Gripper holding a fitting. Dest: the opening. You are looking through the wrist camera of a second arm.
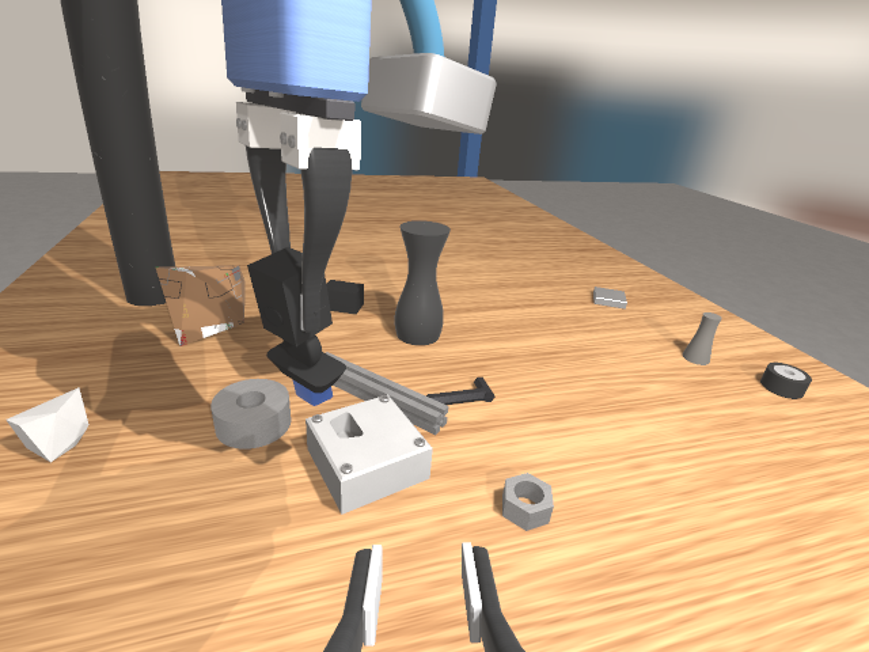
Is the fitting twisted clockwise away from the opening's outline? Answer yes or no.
No
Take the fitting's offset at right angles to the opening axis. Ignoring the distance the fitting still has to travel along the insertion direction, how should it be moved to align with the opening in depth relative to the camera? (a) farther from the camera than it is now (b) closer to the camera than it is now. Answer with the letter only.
a
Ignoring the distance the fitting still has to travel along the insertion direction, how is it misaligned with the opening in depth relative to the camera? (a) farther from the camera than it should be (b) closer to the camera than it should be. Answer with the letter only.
b
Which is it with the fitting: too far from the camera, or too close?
Too close to the camera, 6.3 mm.
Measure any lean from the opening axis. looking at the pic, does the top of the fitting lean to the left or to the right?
left
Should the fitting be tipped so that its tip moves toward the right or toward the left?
Its tip should move toward the left.
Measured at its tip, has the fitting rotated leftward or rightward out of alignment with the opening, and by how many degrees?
Rightward, 6°
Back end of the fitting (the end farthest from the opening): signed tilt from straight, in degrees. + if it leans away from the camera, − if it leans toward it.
-7°
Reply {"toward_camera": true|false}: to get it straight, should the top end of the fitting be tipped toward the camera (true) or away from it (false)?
{"toward_camera": false}
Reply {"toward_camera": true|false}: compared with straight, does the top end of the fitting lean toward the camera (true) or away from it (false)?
{"toward_camera": true}
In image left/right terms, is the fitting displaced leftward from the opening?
Yes
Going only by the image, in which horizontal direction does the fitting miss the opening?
Leftward
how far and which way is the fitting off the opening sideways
17.4 mm left
